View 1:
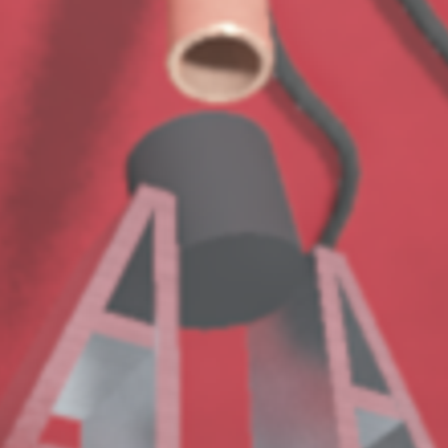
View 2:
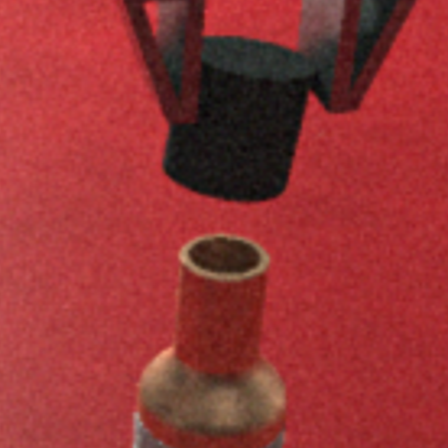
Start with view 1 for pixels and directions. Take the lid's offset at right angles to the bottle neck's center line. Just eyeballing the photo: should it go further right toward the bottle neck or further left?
It should go further right.
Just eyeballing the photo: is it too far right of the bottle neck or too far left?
It's too far left.
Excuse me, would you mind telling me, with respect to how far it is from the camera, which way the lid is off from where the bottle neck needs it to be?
Too far from the camera
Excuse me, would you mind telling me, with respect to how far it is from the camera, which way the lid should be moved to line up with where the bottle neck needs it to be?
Nearer the camera
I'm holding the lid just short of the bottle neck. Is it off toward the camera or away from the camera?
It's off away from the camera.
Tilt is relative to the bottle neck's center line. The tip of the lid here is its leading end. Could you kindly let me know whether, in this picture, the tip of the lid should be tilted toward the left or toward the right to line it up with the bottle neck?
The tip should be tilted toward the right.
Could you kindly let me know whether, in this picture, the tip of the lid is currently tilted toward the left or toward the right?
The tip is tilted toward the left.
